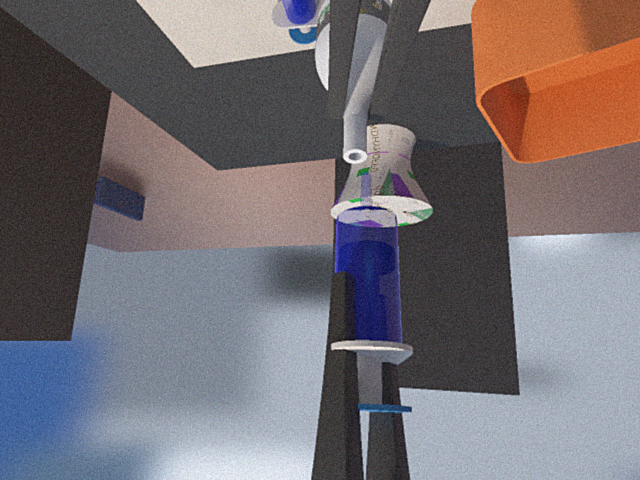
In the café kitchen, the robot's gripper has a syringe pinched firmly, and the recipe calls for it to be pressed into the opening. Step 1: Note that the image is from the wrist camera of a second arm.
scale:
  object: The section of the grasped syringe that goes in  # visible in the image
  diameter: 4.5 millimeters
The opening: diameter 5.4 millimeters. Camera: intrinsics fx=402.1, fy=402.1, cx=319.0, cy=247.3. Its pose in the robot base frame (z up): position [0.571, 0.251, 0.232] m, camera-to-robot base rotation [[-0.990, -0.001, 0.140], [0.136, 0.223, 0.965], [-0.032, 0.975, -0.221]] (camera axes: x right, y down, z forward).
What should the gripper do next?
Shift the syringe 4.1 mm left and 0.7 mm away from the camera. Then guide it straight in.
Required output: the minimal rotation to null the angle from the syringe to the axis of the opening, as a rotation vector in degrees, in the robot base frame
[0, 0, 0]
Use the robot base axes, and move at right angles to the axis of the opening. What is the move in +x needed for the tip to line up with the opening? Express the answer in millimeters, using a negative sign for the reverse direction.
4.1
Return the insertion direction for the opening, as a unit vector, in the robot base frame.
[0.01, 0.17, -0.98]
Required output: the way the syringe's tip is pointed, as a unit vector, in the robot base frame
[0.01, 0.17, -0.98]
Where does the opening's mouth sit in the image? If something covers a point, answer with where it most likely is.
[355, 156]
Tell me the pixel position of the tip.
[366, 175]
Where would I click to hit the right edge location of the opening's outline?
[362, 156]
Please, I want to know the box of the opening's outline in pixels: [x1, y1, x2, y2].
[348, 152, 362, 160]
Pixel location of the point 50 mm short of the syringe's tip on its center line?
[367, 307]
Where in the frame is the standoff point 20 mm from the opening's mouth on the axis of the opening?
[354, 202]
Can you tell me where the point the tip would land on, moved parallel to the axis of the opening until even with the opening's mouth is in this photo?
[366, 155]
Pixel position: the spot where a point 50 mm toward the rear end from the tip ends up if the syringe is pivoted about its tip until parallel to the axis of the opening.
[367, 307]
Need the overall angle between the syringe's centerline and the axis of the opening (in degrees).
0.0 deg
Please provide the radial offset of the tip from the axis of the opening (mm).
4.2 mm
